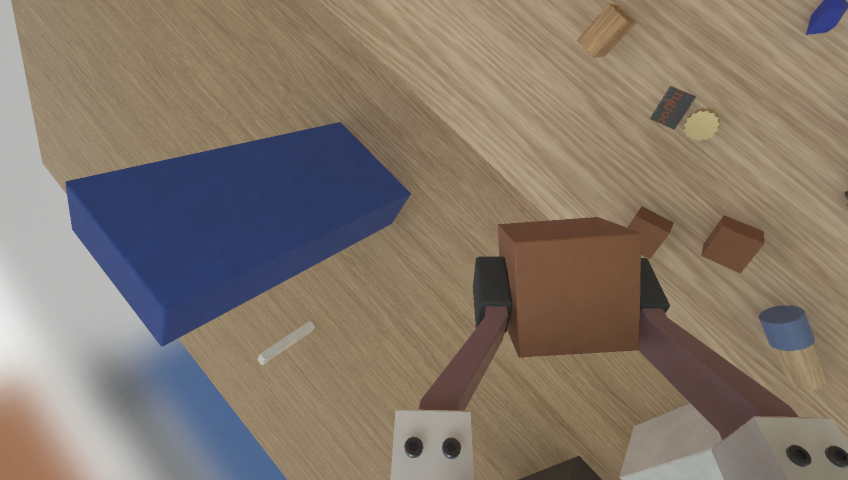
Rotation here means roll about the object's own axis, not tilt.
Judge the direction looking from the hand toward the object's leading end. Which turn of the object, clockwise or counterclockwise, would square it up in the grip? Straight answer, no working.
Clockwise

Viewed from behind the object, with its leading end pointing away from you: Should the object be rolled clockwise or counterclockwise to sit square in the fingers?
Clockwise

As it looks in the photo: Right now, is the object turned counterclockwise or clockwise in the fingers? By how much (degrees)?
5° counterclockwise

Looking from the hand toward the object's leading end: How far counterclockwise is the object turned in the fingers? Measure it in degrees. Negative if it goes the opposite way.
+5
